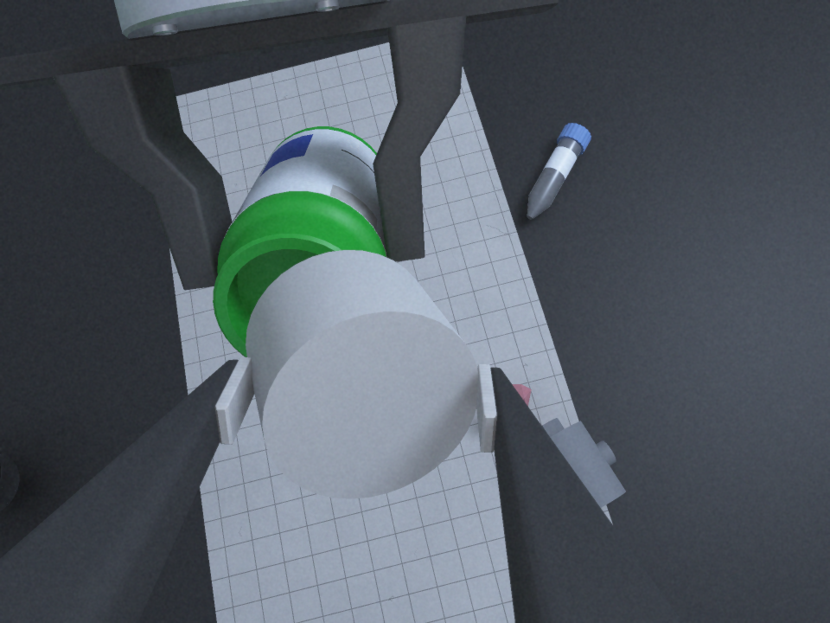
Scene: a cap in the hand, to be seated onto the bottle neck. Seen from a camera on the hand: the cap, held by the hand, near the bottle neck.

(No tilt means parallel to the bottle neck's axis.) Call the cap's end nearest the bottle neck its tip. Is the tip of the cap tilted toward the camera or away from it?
away
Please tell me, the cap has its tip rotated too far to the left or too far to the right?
Too far to the left.
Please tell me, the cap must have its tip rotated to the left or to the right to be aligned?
To the right.
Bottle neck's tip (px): (294, 309)
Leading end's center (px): (341, 336)
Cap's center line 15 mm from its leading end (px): (358, 373)
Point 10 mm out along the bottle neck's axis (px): (288, 333)
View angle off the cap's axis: 32°
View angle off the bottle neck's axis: 30°
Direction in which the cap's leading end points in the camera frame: [-0.31, -0.45, 0.84]
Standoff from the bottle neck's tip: 7.7 mm
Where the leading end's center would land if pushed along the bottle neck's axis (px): (344, 318)
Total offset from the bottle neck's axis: 11.2 mm
